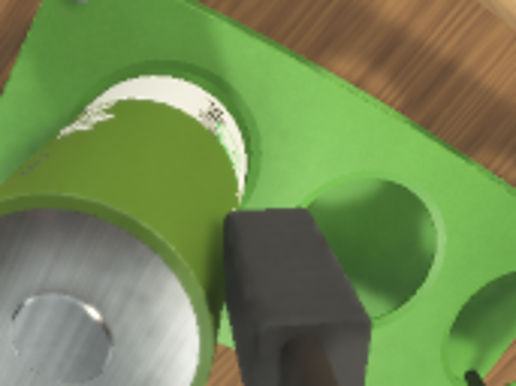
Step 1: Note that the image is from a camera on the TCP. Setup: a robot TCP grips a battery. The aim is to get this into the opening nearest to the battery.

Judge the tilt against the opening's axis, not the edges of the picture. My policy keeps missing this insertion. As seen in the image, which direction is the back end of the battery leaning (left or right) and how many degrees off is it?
Left, 11 degrees

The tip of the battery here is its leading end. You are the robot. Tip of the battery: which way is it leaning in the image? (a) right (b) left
a

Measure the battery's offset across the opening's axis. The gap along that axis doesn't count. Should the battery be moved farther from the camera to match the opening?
Yes

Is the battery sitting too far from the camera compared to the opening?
No
